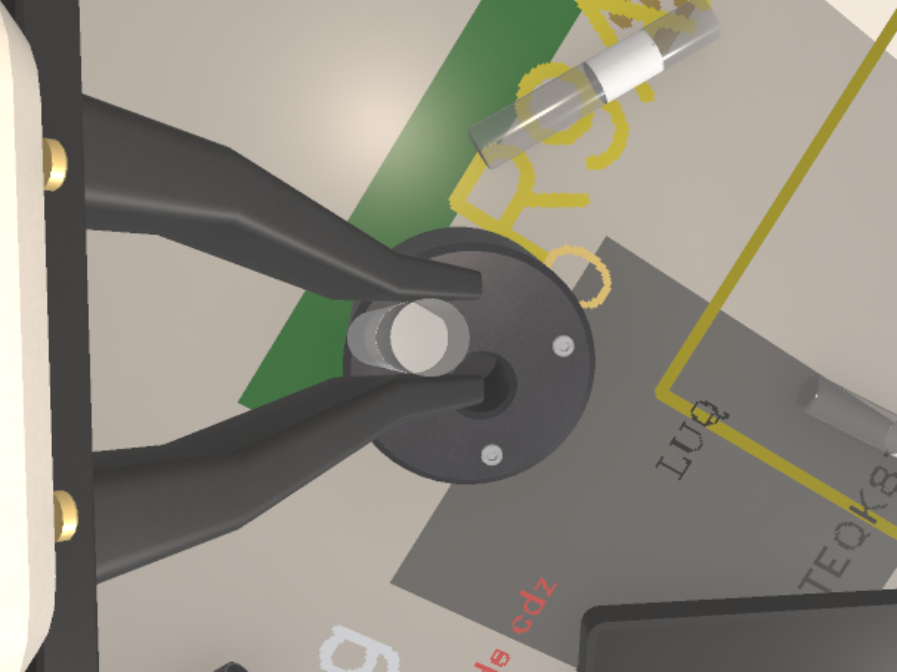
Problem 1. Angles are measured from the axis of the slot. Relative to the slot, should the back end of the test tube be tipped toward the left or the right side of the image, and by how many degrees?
Toward the left side, 8 degrees
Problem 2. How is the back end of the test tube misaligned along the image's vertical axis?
Tilted up
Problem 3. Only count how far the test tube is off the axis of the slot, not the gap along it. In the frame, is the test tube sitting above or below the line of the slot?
Above
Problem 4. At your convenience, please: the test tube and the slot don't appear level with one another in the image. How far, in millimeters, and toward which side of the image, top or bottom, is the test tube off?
Toward the top, 14.3 mm
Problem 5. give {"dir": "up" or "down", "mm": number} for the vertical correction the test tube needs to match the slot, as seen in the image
{"dir": "down", "mm": 14.3}
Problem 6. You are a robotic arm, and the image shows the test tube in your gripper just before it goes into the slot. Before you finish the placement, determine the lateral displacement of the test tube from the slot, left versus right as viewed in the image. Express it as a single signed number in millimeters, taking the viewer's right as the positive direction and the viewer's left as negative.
-23.0 mm
